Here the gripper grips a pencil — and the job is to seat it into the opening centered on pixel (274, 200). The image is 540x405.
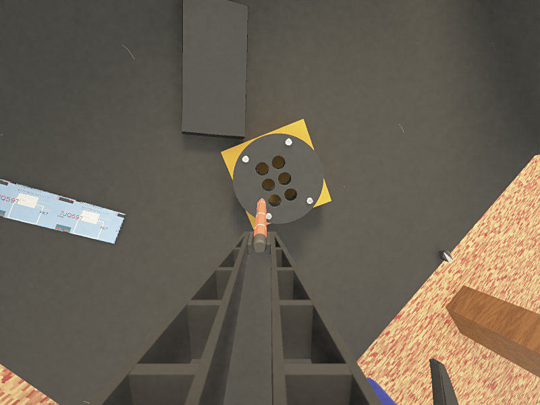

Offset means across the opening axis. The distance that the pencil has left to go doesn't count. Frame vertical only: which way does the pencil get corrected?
Toward the bottom
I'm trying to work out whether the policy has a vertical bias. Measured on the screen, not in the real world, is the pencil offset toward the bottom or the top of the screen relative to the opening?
Top
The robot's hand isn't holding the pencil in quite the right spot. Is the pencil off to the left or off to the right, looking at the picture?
It's off to the left.
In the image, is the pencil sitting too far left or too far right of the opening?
Left
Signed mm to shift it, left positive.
-13.7 mm
